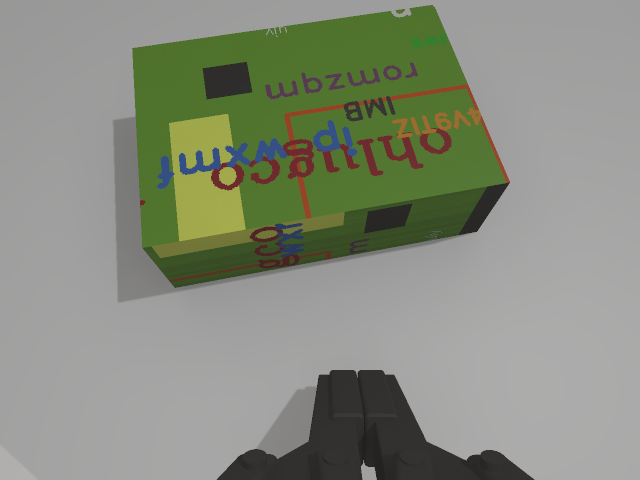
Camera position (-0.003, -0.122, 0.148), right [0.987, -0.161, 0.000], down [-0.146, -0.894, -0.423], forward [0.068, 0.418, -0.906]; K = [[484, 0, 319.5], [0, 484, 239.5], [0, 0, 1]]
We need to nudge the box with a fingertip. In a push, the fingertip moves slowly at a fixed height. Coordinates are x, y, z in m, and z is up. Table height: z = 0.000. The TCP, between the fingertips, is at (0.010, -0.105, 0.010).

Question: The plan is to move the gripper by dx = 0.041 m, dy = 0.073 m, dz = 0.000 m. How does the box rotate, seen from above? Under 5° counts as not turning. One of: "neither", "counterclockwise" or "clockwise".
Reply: counterclockwise
